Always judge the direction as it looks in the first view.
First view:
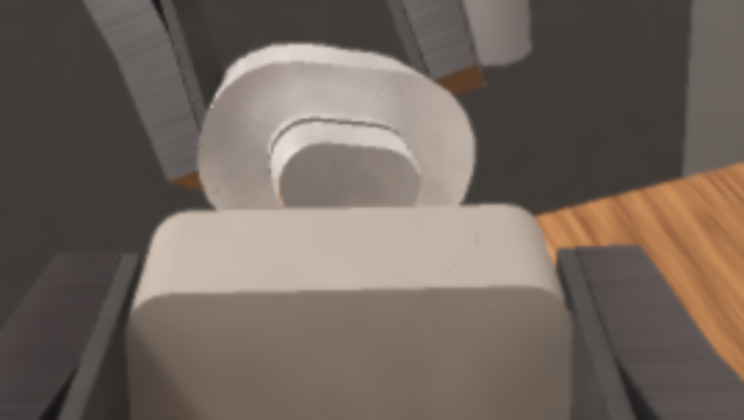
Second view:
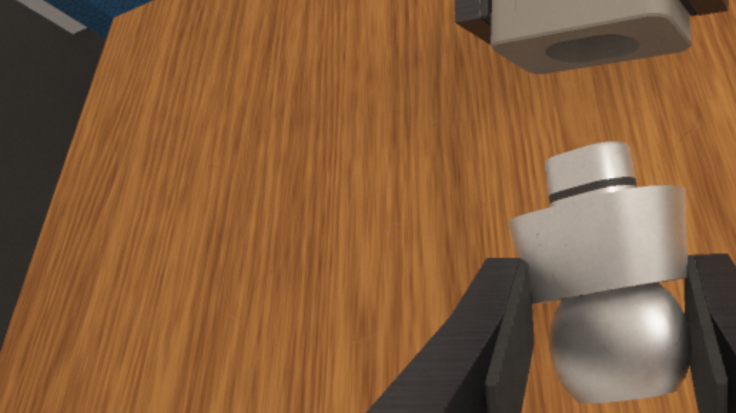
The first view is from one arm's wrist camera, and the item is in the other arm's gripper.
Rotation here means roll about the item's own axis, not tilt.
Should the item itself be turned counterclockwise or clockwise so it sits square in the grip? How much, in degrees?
counterclockwise, 30 degrees
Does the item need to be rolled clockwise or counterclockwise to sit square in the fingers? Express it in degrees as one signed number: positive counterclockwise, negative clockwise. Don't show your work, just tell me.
+30
